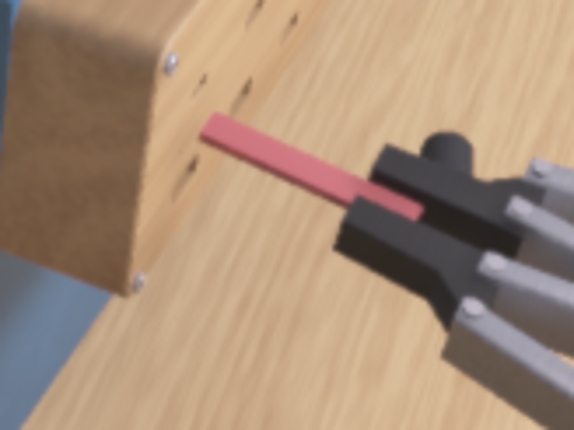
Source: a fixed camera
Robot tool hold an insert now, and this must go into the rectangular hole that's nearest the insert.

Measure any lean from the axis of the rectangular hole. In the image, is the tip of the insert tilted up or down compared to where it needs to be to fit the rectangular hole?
up
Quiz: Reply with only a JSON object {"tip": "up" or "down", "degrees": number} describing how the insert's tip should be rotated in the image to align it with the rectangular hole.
{"tip": "down", "degrees": 5.2}
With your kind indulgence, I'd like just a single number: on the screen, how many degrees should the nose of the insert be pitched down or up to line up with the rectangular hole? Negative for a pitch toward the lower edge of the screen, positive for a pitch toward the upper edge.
-5.2°
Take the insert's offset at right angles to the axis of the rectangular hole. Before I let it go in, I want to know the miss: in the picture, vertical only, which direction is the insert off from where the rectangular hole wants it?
Down
